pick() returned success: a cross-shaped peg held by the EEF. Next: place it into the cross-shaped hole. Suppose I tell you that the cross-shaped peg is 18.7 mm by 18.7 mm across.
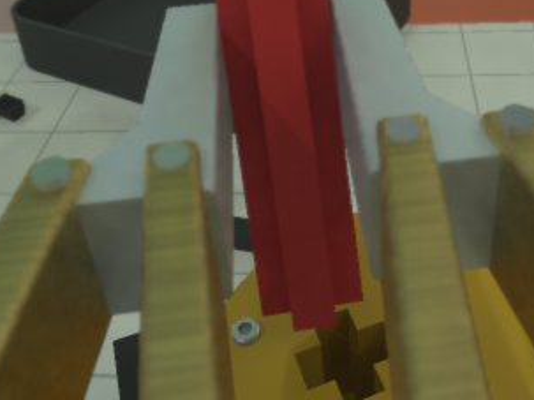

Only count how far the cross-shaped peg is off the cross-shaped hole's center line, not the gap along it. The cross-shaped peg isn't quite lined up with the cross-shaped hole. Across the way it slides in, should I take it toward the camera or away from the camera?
toward
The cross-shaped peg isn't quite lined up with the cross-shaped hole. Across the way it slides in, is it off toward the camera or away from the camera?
away
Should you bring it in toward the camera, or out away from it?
In toward the camera
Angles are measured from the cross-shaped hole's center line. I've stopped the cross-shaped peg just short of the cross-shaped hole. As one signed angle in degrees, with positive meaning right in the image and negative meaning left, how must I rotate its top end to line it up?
2°
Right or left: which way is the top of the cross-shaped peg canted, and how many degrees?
Left, 2 degrees
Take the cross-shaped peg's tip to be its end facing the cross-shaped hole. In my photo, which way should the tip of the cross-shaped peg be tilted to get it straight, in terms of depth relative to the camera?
Away from the camera
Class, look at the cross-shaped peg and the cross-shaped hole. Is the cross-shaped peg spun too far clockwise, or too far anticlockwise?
clockwise
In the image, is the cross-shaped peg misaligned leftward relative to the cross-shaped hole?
Yes
